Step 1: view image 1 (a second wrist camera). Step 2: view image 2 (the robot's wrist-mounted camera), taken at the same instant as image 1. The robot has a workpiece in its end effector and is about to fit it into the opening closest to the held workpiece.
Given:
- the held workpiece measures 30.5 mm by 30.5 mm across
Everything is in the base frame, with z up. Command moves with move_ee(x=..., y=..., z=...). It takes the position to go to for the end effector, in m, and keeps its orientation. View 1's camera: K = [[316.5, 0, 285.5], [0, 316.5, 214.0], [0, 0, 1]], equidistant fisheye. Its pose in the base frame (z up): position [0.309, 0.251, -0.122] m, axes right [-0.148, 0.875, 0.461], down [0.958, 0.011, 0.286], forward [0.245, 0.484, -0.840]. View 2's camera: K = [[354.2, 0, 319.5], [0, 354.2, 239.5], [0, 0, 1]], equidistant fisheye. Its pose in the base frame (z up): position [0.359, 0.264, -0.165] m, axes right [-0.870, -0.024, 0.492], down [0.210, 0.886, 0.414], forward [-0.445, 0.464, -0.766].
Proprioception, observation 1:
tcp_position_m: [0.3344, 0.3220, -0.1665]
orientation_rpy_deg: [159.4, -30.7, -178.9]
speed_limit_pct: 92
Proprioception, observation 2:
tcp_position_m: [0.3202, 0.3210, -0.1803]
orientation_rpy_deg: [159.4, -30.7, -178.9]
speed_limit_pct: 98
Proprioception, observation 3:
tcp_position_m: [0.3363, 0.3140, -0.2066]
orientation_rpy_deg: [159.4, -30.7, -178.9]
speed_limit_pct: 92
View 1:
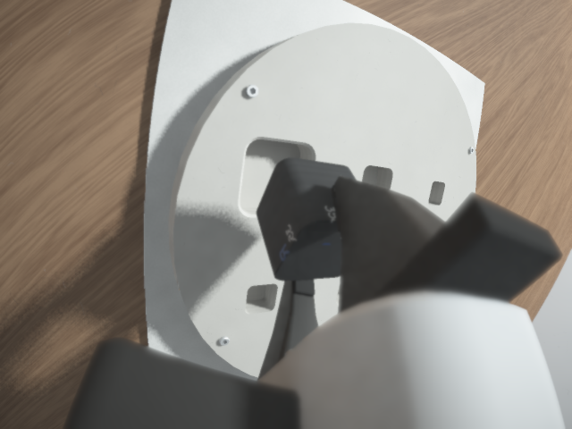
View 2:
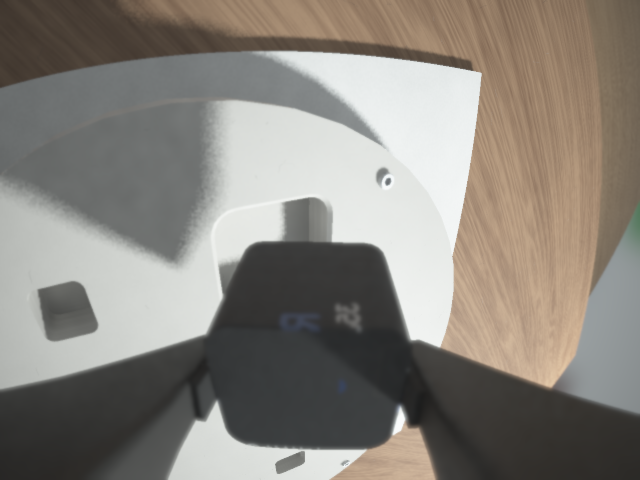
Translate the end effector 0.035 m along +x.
move_ee(x=0.3713, y=0.3140, z=-0.2066)

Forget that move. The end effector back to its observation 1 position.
move_ee(x=0.3344, y=0.3220, z=-0.1665)
